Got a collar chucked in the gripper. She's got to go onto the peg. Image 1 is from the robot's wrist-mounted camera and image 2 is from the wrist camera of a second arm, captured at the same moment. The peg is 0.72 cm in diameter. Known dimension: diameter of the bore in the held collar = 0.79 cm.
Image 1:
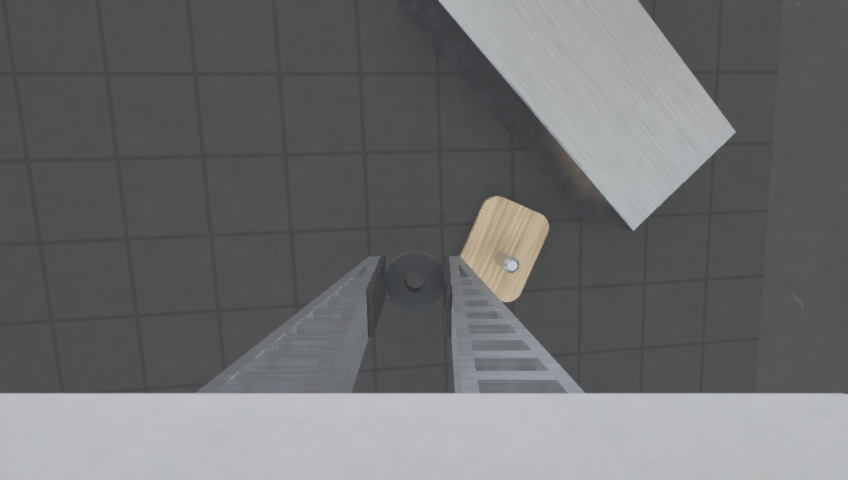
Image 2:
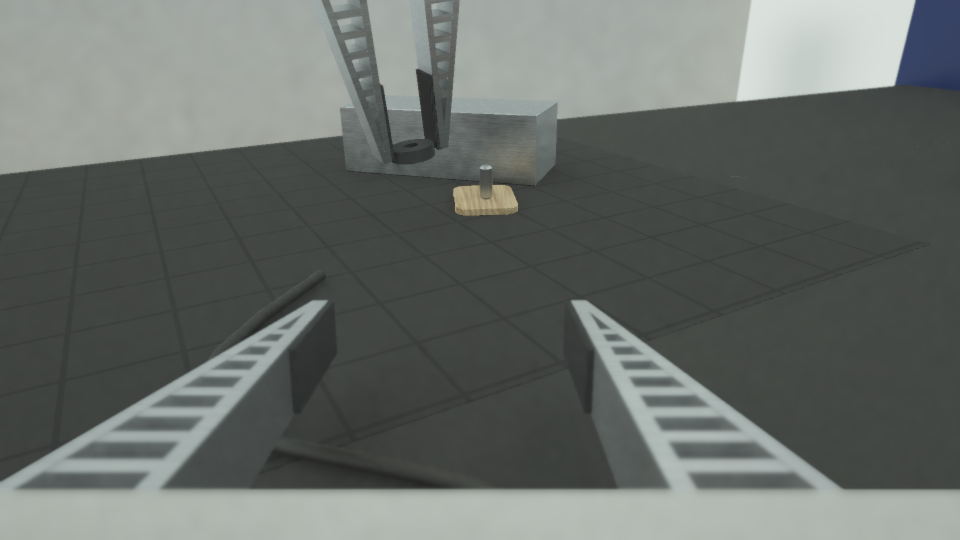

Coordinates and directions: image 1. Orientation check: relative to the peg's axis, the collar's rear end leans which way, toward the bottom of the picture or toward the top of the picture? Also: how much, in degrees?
0°
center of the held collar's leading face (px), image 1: (415,278)
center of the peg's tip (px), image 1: (512,265)
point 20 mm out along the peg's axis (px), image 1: (527,275)
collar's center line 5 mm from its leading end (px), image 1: (414,281)
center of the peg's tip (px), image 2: (485,165)
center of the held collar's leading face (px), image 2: (413,157)
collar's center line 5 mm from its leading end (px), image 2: (411,148)
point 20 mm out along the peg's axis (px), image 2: (485,129)
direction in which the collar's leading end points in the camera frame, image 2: [0.13, 0.88, 0.45]
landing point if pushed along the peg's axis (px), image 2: (414,176)
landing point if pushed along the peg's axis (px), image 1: (413,273)

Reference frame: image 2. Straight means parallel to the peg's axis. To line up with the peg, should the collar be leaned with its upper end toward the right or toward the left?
Its upper end should be leaned toward the right.

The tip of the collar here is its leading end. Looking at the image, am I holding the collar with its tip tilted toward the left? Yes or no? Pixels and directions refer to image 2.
No

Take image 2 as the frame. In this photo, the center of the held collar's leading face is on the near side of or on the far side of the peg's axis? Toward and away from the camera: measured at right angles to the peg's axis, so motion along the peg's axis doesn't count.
near side
